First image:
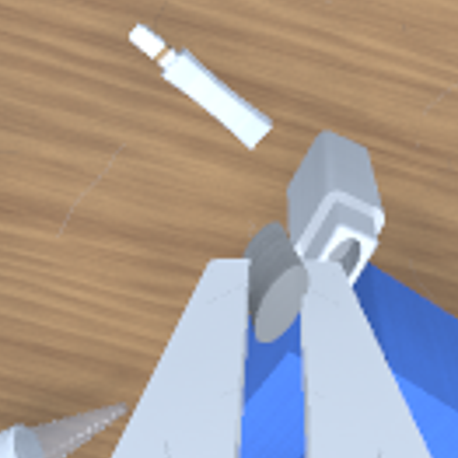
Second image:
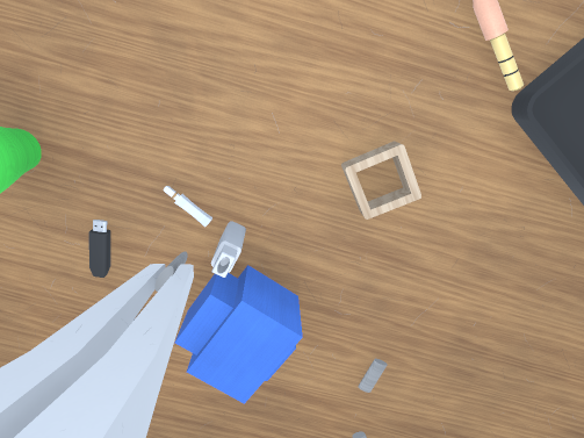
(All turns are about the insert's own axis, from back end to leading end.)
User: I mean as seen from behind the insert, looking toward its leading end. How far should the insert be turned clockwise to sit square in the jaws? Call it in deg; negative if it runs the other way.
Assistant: -31
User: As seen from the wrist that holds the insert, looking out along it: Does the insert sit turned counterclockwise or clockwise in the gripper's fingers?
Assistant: clockwise
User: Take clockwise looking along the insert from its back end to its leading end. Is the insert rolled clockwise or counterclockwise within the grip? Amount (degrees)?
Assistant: clockwise, 31°
